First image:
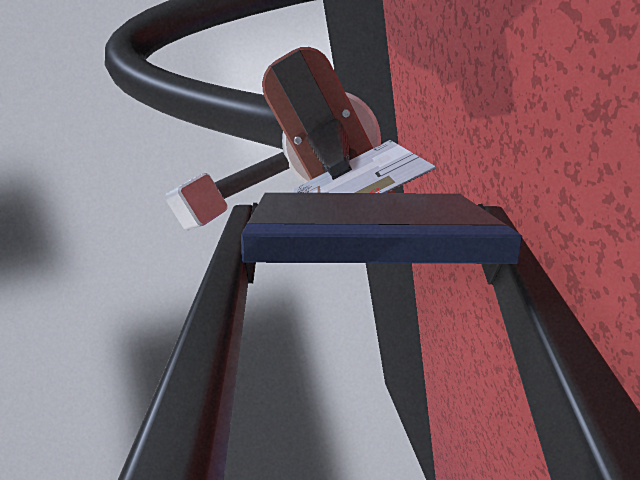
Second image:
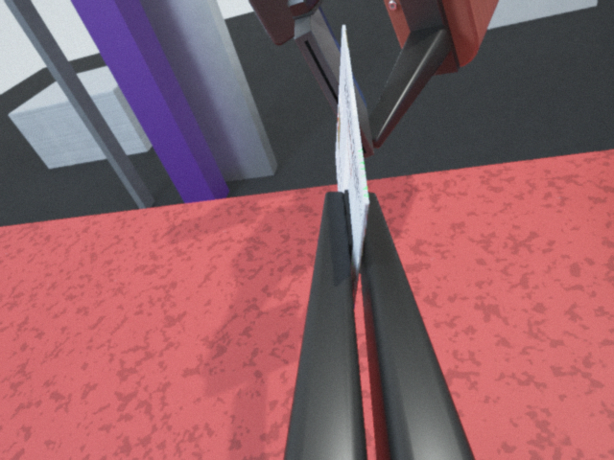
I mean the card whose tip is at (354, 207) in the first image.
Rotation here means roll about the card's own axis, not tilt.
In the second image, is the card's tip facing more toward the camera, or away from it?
Away
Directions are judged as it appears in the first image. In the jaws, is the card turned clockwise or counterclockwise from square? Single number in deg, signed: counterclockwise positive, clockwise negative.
-2
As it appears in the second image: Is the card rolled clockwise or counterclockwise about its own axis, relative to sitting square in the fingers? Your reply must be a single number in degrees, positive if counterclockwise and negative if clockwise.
+2
